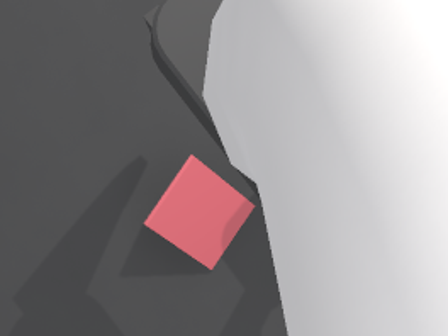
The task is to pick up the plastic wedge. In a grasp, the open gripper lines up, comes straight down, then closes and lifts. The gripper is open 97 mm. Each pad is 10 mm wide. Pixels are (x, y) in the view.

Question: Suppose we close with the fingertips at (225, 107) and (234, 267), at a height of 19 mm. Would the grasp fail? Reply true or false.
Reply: true
